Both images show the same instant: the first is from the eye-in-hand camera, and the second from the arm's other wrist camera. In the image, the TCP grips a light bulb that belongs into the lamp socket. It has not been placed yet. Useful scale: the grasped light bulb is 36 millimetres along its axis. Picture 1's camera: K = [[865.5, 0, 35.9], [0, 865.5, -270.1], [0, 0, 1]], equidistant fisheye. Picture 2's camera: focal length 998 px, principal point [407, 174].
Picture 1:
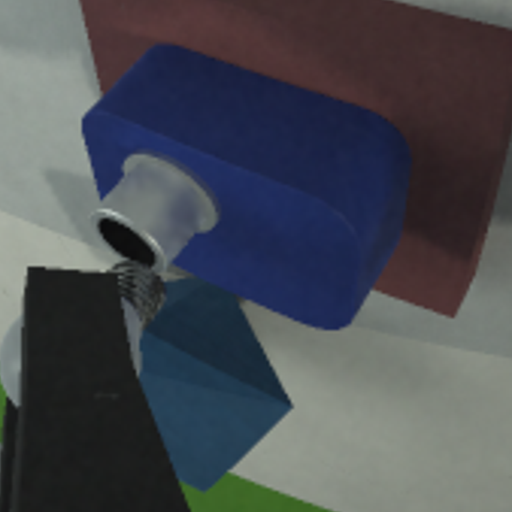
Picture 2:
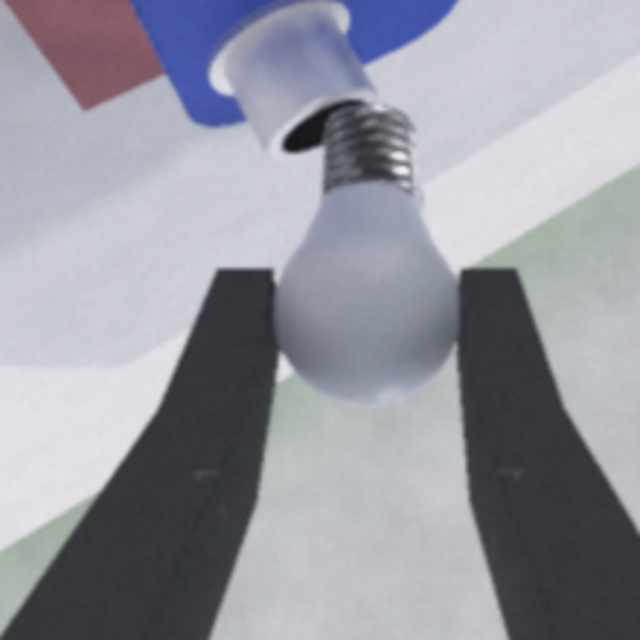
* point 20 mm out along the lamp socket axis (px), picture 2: [394, 254]
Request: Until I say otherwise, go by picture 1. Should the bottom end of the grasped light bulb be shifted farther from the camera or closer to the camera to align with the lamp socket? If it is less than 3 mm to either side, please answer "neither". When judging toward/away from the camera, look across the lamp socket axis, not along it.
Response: neither
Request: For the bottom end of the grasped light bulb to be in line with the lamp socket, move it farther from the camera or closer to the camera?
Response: closer
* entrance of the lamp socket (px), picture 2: [324, 127]
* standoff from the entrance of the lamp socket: 4.9 mm
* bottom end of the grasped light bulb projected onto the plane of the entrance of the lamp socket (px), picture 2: [352, 96]
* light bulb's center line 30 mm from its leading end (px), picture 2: [366, 346]
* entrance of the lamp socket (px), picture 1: [126, 243]
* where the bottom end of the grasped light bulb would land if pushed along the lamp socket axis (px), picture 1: [153, 267]
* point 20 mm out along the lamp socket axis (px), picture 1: [54, 321]
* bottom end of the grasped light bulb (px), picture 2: [370, 128]
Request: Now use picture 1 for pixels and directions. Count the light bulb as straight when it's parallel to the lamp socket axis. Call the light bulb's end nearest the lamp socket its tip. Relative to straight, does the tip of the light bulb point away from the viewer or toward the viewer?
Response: away
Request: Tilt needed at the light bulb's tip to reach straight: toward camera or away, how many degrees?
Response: Toward, 31°
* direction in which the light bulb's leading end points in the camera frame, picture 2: [-0.01, -0.85, 0.53]
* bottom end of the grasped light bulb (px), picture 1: [136, 287]
